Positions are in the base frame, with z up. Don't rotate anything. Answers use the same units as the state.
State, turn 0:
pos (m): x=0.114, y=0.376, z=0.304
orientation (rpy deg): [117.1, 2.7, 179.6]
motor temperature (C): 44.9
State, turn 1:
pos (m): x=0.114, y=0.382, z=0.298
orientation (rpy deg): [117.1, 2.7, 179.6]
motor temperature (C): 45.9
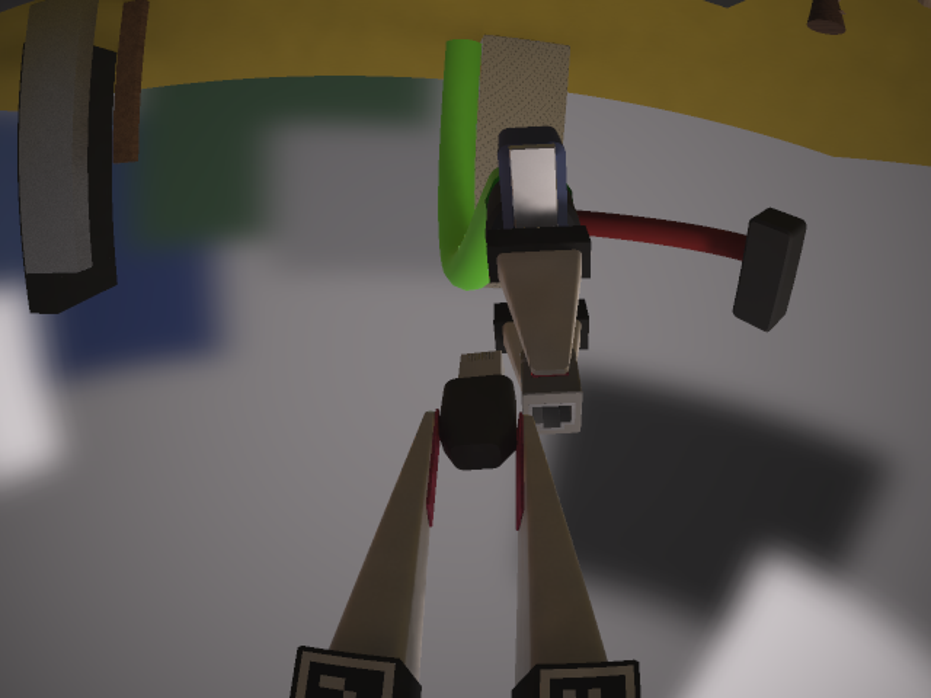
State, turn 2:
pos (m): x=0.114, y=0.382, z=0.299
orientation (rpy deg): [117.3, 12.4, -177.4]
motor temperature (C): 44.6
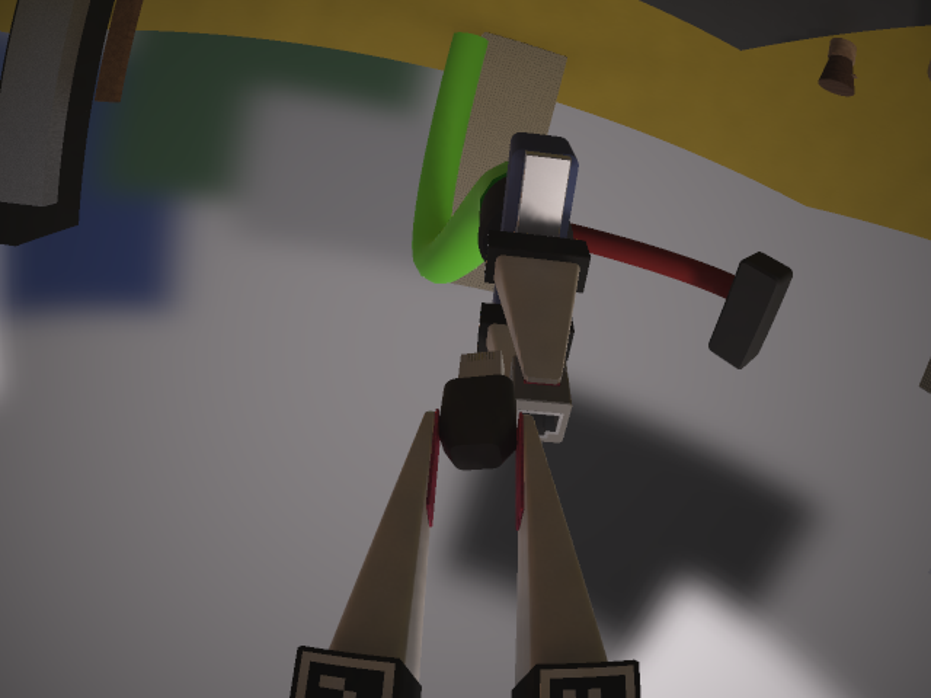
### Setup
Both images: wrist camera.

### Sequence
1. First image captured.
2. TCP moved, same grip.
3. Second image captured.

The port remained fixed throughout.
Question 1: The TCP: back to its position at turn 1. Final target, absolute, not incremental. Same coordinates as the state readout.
x=0.114, y=0.382, z=0.298
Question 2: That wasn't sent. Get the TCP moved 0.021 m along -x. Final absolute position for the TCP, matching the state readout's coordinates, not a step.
x=0.093, y=0.382, z=0.299
